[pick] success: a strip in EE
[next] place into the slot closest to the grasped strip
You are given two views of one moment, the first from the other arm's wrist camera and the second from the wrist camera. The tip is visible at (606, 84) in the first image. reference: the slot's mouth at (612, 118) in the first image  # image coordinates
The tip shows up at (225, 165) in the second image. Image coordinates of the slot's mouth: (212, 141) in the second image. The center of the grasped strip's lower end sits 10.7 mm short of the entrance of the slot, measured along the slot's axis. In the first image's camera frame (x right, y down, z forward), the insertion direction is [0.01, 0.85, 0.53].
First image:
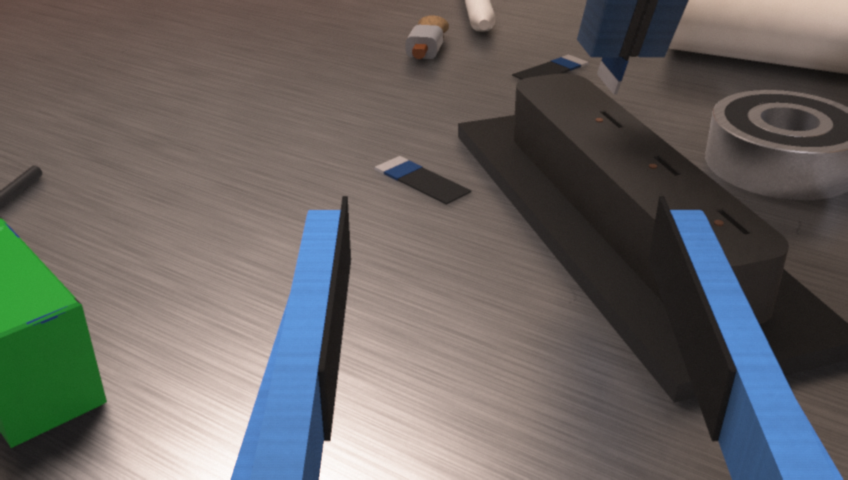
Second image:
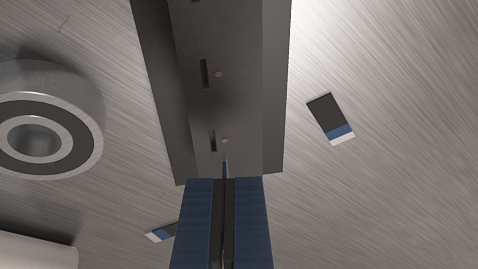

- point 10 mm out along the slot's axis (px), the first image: (616, 84)
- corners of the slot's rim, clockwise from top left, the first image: (600, 111), (605, 110), (624, 126), (619, 127)
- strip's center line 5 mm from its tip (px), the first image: (612, 67)
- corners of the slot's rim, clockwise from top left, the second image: (209, 130), (214, 129), (216, 151), (211, 152)
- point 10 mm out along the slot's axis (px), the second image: (215, 165)
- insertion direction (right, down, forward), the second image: [-0.13, -0.74, 0.66]
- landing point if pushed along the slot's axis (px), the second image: (222, 139)
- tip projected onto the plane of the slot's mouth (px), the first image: (602, 121)

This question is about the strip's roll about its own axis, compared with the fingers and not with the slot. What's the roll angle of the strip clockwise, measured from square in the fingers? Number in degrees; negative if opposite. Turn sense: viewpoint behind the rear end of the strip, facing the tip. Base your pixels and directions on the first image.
-1

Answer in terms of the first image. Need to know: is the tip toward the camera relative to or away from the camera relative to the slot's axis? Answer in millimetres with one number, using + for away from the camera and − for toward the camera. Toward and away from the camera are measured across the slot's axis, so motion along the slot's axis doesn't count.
-2.0

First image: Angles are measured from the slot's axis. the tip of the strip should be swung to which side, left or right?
right

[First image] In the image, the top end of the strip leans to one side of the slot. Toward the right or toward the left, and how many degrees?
Toward the right, 11°

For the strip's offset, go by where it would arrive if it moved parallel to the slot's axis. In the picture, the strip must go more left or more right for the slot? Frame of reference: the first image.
More right

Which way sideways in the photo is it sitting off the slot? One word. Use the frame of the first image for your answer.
left

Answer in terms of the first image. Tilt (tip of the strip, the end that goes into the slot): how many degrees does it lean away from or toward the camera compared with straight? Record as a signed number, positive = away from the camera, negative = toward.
6°

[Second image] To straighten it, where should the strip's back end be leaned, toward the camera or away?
It should be leaned away from the camera.

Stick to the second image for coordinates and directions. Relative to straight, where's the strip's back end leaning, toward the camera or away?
It's leaning toward the camera.

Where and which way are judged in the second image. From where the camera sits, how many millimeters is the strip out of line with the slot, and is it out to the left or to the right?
3.1 mm, to the right

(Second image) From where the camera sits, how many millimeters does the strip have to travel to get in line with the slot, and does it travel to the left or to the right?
3.1 mm, to the left
